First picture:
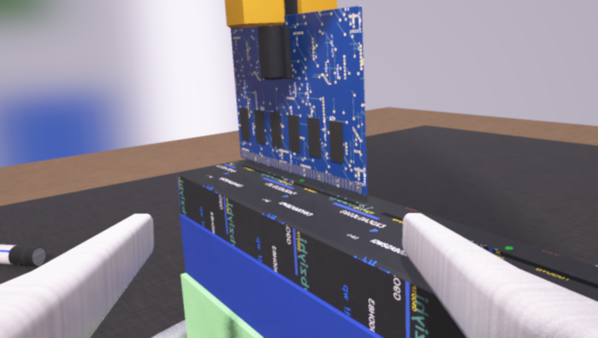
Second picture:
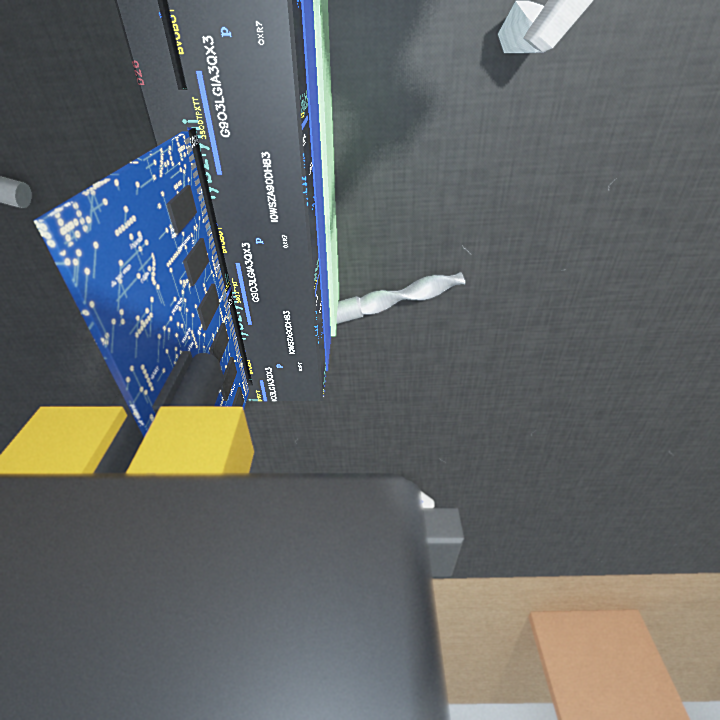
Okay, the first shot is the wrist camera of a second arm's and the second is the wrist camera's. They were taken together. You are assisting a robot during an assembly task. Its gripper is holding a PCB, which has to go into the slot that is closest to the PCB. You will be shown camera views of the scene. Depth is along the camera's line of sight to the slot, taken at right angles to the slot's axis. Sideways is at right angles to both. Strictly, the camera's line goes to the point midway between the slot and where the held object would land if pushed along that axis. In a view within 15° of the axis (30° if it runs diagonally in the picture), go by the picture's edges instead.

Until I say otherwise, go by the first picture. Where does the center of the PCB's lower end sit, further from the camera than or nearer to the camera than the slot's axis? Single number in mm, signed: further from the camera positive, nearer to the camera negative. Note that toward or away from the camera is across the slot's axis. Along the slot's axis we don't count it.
0.0

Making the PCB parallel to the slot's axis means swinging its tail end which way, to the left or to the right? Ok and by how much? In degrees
0°

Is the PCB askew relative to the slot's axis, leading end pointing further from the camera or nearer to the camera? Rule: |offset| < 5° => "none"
none

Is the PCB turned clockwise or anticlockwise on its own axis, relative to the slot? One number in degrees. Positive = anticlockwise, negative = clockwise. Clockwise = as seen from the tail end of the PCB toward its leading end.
0

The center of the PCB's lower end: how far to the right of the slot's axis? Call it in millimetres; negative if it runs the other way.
0.3
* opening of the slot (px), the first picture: (293, 182)
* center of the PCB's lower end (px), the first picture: (293, 173)
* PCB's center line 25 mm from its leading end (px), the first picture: (290, 112)
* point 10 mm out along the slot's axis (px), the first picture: (292, 159)
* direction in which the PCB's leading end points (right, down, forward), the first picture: [0.06, 0.97, 0.22]
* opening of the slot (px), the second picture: (226, 283)
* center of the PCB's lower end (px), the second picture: (222, 289)
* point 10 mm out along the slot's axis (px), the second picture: (218, 298)
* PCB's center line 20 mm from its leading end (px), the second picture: (205, 323)
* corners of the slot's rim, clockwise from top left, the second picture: (188, 134), (197, 134), (252, 382), (246, 382)
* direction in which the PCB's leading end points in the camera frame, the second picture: [0.00, -0.63, 0.77]
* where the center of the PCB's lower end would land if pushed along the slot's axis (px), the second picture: (226, 283)
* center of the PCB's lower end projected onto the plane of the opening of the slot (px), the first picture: (294, 182)
